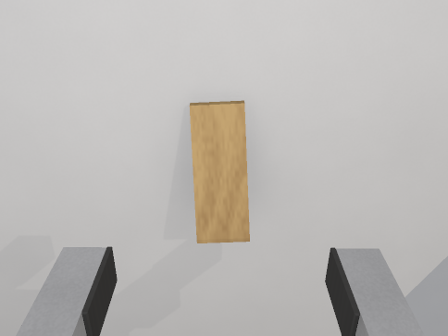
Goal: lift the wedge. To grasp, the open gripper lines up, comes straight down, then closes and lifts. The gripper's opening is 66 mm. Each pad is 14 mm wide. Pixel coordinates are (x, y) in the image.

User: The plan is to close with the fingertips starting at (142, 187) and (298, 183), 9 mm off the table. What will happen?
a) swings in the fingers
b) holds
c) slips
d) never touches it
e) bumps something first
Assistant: b
